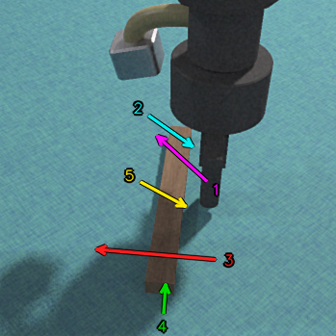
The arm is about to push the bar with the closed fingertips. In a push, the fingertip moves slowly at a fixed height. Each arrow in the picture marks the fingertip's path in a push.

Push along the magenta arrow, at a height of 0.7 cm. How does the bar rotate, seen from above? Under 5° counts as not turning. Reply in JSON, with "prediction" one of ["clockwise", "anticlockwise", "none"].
{"prediction": "anticlockwise"}
